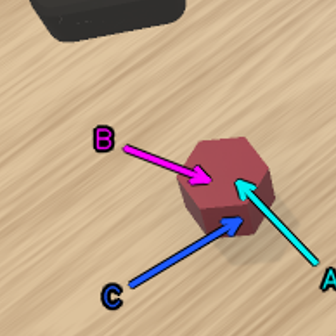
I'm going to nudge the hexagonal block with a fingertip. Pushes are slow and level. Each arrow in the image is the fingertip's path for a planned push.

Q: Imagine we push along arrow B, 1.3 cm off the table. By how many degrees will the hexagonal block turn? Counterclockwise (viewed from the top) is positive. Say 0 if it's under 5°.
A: 0
